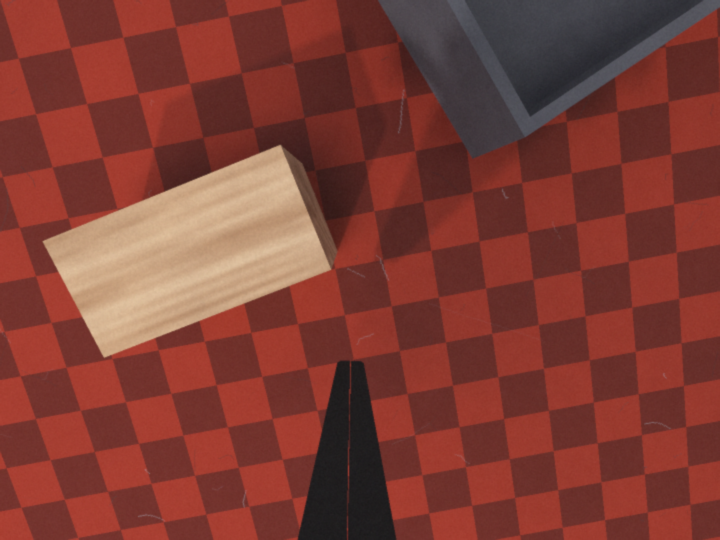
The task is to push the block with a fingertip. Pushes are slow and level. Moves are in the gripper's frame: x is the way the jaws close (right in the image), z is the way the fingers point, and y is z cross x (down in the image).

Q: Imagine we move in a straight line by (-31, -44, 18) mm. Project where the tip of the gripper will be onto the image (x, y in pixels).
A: (259, 229)

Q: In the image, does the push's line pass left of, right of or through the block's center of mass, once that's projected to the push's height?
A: Right of it

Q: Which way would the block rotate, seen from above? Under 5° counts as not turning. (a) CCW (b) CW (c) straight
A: a

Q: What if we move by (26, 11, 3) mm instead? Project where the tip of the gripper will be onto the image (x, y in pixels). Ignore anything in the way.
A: (419, 379)

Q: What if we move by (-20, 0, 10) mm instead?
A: (298, 344)

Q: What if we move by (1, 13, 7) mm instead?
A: (351, 376)

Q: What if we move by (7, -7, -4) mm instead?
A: (370, 359)

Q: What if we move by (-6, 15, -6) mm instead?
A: (332, 405)

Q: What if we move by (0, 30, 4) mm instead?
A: (349, 412)
